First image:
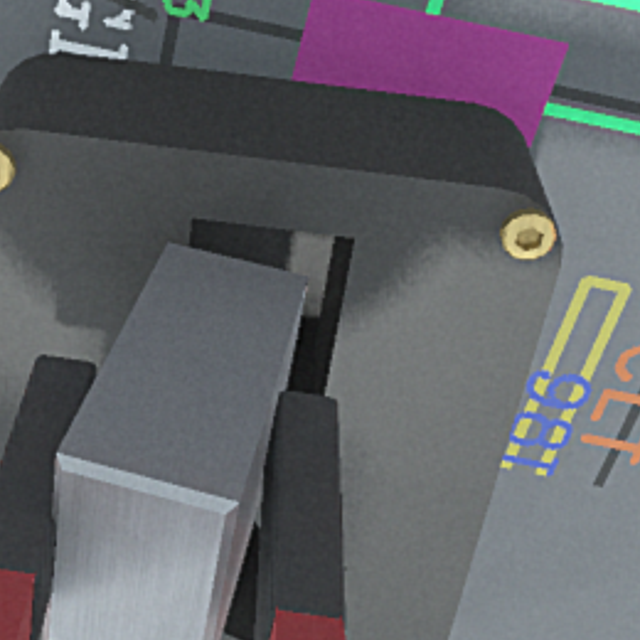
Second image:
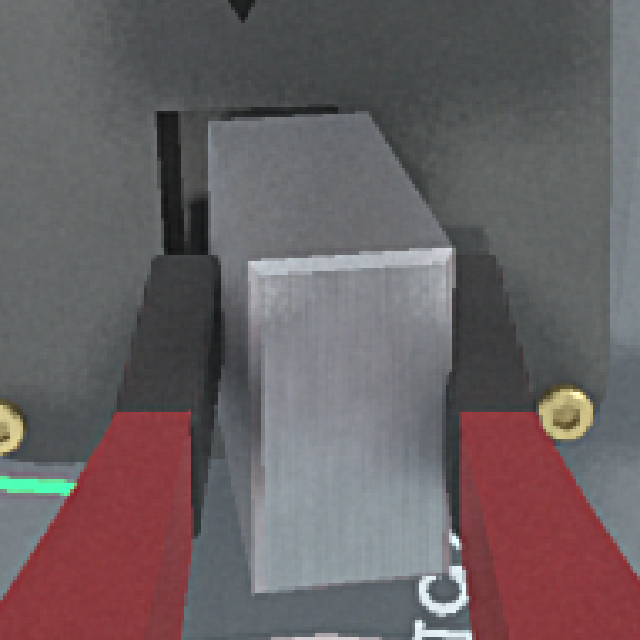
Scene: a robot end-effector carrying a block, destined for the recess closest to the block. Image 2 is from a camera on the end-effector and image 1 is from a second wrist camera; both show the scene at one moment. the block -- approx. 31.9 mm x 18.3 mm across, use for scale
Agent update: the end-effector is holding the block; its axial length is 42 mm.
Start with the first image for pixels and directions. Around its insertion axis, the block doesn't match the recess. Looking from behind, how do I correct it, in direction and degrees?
Counter-clockwise by 2°
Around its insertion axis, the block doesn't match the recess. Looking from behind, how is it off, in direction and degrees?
Clockwise by 2°
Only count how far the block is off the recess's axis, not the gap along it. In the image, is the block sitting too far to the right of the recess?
No
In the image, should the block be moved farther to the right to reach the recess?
Yes
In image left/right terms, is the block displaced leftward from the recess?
Yes
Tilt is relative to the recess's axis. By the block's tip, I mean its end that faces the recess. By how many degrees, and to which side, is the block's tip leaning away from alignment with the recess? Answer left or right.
9 degrees, right
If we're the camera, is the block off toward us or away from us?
away from us
